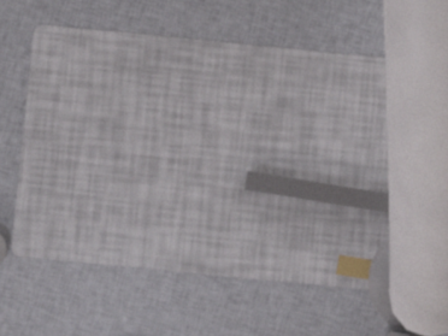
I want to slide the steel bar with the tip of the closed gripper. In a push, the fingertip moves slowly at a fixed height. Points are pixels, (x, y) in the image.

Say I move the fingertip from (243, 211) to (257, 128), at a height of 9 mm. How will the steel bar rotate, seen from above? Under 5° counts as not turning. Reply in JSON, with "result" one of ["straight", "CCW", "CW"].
{"result": "CW"}
